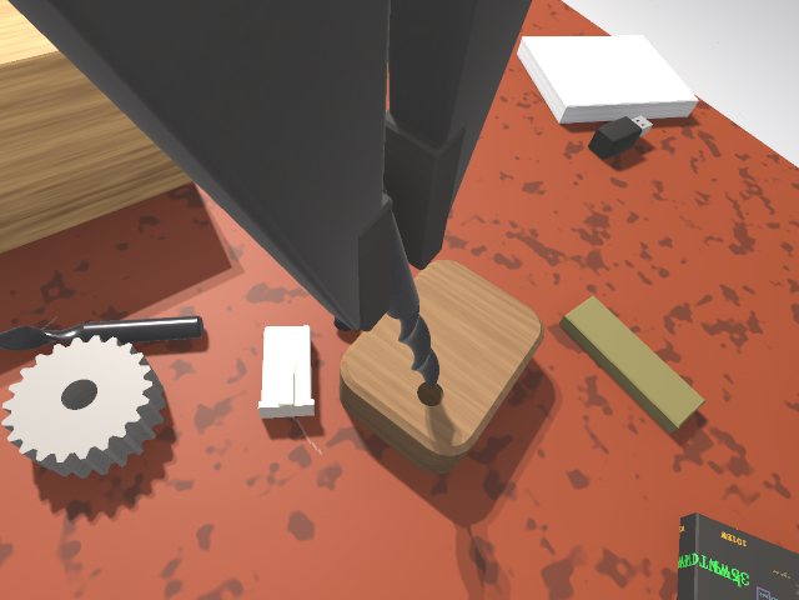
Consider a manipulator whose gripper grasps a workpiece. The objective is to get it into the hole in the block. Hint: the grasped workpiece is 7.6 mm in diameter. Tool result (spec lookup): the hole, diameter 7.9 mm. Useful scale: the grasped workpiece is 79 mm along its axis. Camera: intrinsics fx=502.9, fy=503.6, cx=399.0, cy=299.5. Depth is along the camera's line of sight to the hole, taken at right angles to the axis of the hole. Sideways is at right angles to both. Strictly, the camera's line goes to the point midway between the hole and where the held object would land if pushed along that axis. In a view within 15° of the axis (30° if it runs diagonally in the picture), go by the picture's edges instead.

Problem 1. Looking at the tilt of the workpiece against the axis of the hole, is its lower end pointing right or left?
right
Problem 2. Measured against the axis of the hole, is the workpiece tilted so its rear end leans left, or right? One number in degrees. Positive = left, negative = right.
+14
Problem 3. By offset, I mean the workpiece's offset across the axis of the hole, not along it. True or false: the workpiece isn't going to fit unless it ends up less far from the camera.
True
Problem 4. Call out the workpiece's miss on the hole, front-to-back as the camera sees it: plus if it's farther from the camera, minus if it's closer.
+1.4 mm
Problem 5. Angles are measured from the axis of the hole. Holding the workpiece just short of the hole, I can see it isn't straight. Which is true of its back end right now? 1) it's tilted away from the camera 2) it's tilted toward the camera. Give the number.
2
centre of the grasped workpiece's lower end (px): (428, 375)
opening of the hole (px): (430, 393)
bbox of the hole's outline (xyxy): [417, 381, 443, 406]
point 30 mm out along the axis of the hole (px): (451, 344)
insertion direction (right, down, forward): [-0.12, 0.55, 0.83]
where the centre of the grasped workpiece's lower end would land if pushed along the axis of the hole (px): (424, 386)
